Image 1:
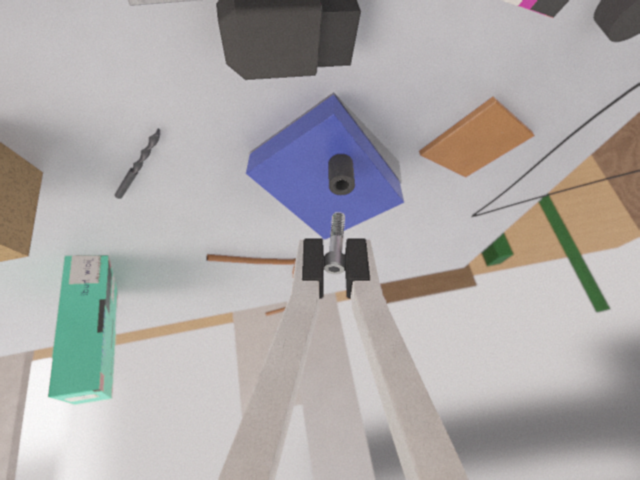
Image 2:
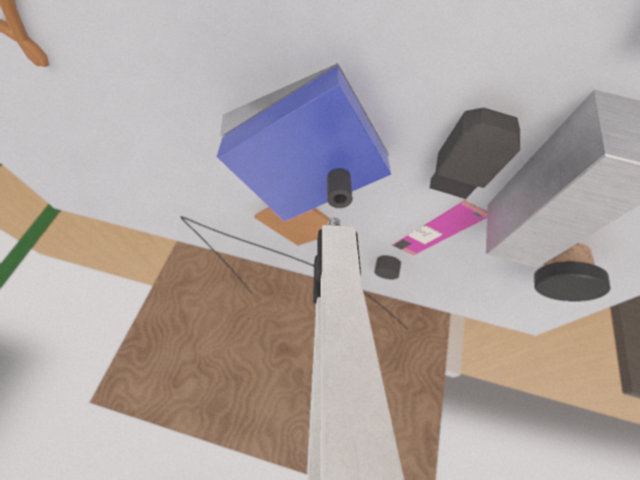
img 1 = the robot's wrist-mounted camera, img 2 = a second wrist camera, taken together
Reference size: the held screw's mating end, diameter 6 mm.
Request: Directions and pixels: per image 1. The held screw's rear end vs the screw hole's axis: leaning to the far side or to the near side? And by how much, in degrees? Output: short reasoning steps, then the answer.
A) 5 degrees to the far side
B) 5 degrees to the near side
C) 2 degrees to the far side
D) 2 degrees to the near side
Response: Tip at (338, 216)
20 mm back along its center line: (335, 252)
If it were straight, that would be at (340, 251)
The difference has a component of 1.2 px to the far side
At about 1.42 px/mm, that's 1.2 / 1.42 = 0.8 mm
Its rear end leans asin(0.8 / 20) = 2° that way, so its tip points to the near side
So: C

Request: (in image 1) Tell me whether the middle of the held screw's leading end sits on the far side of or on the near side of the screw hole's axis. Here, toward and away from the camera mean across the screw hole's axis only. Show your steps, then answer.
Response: Image 1: tip at (338, 216), screw hole at (341, 185)
Image 2: tip at (334, 221), screw hole at (339, 199)
Let g be the gap along the axis, d the offset away from image 1's camera, and s the offset to the right in image 1
s ≈ -2.2 mm
In image 1 it looks 13.4 mm out along the axis: 0.68 g + 0.74 d + 0.01 s = 13.4
In image 2 it looks -2.9 mm across the axis (right is positive): -1.0 d - 0.09 s = -2.9
Solving: g = 16.4 mm, d = 3.1 mm
So: far side

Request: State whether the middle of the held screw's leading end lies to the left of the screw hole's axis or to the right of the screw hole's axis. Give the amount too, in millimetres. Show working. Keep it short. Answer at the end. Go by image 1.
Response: Tip at (338, 216), screw hole at (341, 185)
Gap along the axis ≈ 16.4 mm
Pushed straight in, it lands at (337, 191)
Its miss has a component of 4.6 px left
Scale that way ≈ 2.09 px/mm
Offset = 4.6 / 2.09 = 2.2 mm
So: left, 2.2 mm
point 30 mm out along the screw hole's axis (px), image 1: (344, 234)
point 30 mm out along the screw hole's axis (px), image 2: (342, 247)
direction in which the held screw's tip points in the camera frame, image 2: [0.04, -0.71, 0.70]
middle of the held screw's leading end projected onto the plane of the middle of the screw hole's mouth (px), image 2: (333, 196)

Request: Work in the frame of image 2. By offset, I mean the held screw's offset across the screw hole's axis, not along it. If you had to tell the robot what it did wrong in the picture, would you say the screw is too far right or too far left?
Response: I'd say it's too far left.
